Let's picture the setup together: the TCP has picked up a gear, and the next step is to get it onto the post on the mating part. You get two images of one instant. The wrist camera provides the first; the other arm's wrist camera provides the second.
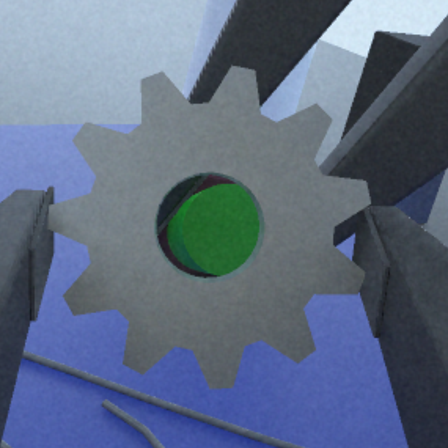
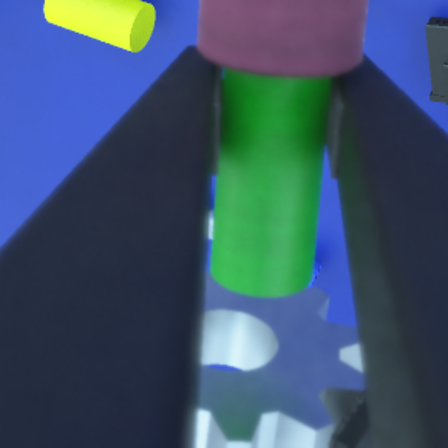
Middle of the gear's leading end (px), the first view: x=207, y=226
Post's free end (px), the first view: x=229, y=230
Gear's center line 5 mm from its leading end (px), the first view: x=208, y=227
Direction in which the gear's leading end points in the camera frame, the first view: [0.02, -0.04, 1.00]
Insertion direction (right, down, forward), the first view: [-0.07, -0.01, 1.00]
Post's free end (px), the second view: x=261, y=271
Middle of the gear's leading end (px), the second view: x=228, y=339
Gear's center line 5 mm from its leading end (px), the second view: x=224, y=372
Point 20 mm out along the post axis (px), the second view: x=249, y=416
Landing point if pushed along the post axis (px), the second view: x=234, y=261
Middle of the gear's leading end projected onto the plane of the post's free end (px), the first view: x=198, y=227

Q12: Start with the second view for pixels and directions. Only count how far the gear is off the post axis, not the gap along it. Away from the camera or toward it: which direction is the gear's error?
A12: Away from the camera.

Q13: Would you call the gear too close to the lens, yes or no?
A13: No

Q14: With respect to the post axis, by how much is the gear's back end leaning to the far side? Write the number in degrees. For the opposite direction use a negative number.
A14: +5

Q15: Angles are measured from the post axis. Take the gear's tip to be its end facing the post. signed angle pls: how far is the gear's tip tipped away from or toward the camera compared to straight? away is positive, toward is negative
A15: -5°

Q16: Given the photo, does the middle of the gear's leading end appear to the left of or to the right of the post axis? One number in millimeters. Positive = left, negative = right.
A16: +3.4

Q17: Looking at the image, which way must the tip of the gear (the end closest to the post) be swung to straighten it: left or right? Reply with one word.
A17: left
